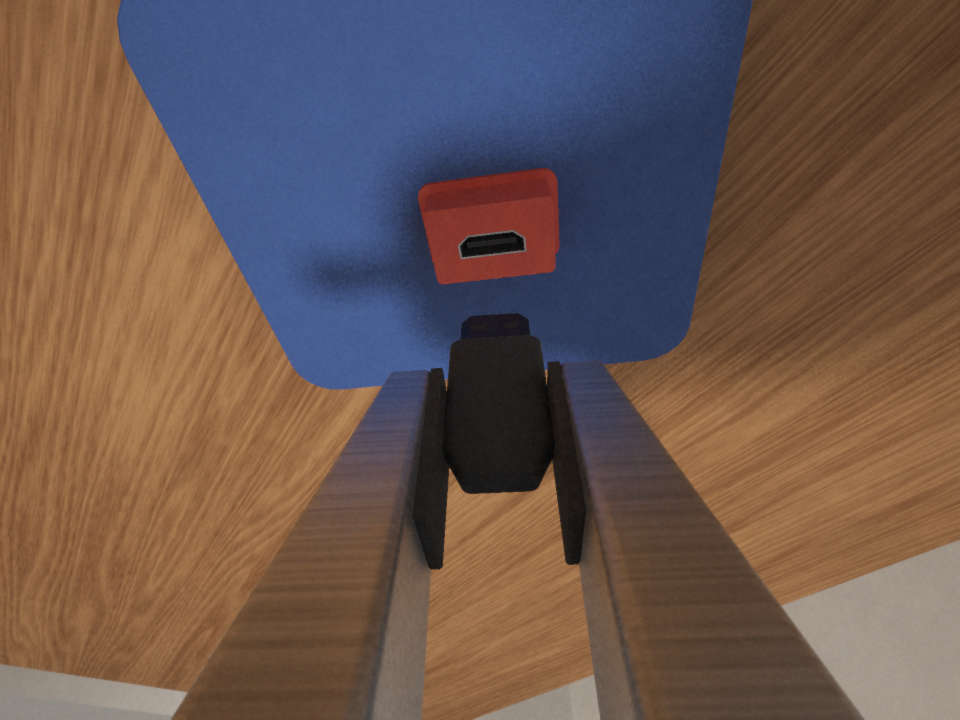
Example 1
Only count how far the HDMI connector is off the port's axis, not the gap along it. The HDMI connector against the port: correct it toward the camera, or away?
toward the camera
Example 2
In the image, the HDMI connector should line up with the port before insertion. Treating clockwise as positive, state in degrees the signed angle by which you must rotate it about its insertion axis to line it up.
-3.2°
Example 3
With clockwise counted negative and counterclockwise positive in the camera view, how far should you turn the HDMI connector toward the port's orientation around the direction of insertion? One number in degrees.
+3.2°
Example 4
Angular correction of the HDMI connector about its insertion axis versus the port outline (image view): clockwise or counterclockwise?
counterclockwise
